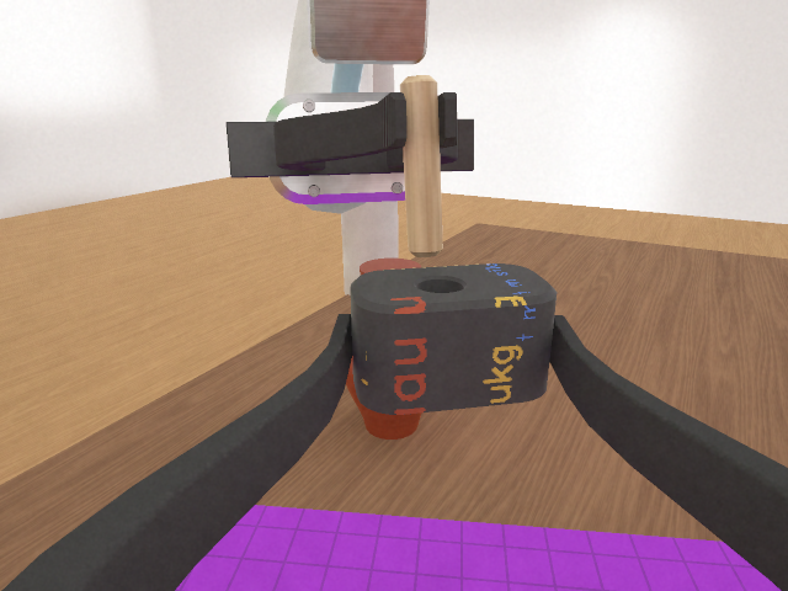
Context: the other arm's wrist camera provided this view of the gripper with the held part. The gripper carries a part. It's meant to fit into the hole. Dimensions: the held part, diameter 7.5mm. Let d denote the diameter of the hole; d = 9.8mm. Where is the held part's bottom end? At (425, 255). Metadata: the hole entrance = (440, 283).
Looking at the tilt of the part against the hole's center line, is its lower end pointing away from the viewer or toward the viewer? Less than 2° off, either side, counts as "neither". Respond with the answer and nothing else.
Toward
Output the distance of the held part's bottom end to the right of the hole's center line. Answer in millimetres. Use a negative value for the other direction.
-3.2
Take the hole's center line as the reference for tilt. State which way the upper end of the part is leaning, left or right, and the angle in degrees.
Left, 3 degrees
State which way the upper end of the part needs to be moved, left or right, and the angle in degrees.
Right, 3 degrees
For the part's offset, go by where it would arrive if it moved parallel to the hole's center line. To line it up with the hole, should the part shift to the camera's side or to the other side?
the camera's side
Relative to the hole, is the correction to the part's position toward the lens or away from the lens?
Toward the lens
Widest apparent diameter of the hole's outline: 47 px
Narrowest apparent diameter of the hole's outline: 15 px
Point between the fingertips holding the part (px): (426, 118)
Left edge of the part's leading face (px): (414, 255)
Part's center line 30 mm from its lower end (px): (419, 107)
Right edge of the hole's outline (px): (463, 284)
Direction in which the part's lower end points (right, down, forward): [0.06, 0.96, 0.26]
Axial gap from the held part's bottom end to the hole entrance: 5.3 mm
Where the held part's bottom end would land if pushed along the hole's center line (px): (425, 278)
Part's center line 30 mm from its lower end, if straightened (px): (428, 106)
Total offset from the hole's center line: 4.5 mm
